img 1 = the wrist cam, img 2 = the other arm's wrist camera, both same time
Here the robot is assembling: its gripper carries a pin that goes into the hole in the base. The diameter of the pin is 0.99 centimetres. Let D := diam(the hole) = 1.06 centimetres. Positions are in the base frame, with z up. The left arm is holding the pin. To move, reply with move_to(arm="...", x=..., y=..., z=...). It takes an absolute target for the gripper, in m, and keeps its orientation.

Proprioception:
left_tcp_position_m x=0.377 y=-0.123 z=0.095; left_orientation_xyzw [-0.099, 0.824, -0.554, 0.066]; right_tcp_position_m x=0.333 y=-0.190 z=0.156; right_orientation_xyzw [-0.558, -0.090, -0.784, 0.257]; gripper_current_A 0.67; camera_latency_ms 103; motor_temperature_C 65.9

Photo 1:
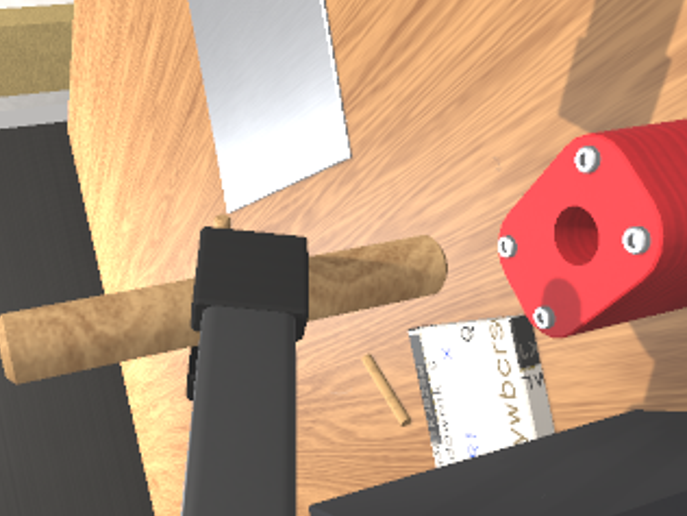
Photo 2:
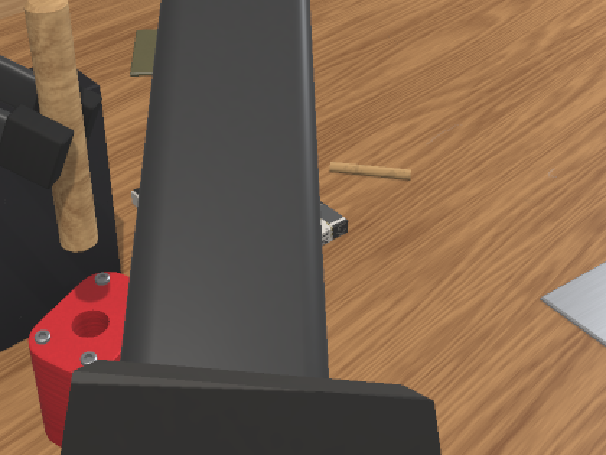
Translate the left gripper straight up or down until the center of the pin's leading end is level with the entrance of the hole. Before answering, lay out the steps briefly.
Now at x=0.377 y=-0.123 z=0.095
Move by x=0.000 y=0.000 z=-0.029
x: 0.377 + 0.000 = 0.377
y: -0.123 + 0.000 = -0.123
z: 0.095 - 0.029 = 0.066
Answer: move_to(arm="left", x=0.377, y=-0.123, z=0.066)

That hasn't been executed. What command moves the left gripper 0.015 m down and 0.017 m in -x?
move_to(arm="left", x=0.360, y=-0.123, z=0.080)
